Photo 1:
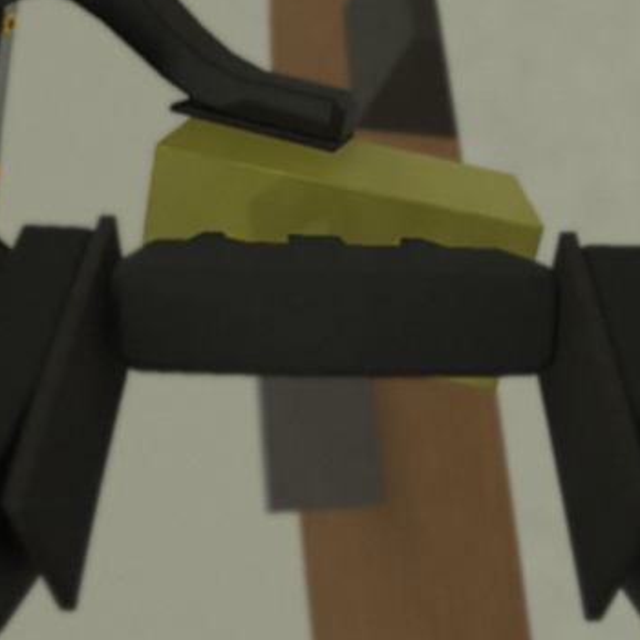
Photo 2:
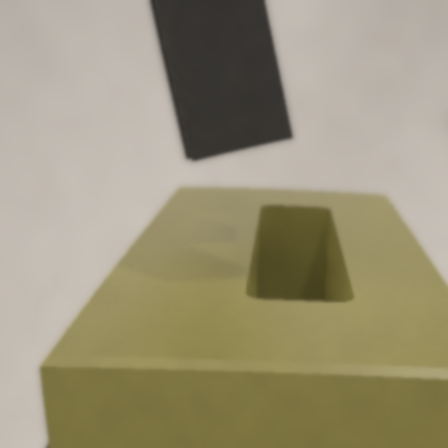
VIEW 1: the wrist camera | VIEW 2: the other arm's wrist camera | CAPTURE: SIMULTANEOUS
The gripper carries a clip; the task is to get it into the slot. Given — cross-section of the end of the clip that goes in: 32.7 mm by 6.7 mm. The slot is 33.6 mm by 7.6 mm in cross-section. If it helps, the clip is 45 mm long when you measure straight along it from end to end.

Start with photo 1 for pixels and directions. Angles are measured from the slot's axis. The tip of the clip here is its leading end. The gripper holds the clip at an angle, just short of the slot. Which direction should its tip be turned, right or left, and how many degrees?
Right, 5 degrees
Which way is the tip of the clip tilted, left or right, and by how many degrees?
Left, 5 degrees
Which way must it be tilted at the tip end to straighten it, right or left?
right
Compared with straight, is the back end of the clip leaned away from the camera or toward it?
Toward the camera
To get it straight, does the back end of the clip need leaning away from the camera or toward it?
Away from the camera
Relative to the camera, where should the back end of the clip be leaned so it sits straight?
Away from the camera
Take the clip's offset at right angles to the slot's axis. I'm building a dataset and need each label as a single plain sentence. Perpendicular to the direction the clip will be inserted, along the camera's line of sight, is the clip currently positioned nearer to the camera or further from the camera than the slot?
It is positioned nearer to the camera.
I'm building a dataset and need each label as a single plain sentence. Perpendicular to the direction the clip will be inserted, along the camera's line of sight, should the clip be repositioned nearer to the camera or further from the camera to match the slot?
It should be repositioned further from the camera.
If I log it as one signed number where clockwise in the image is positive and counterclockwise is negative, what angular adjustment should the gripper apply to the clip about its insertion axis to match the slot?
9°
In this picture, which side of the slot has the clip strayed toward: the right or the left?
It has strayed toward the left.
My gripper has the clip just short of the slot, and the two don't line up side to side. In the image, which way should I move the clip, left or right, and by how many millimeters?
Right, 2.9 mm
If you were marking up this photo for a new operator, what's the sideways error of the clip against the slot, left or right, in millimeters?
Left, 2.9 mm
